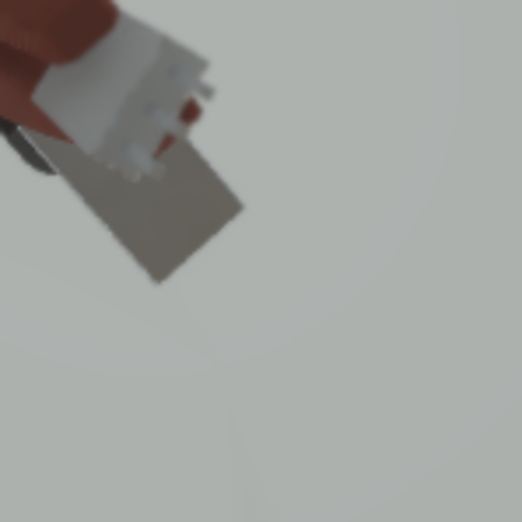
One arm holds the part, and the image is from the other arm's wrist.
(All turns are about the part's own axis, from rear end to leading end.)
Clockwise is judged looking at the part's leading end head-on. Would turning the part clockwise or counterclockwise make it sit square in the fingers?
clockwise
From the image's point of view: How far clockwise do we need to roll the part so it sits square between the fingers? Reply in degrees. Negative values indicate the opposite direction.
17.4
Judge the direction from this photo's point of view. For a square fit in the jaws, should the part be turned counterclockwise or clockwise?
clockwise
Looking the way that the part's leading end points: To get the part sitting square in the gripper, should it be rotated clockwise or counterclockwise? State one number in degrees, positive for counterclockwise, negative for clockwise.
17.4
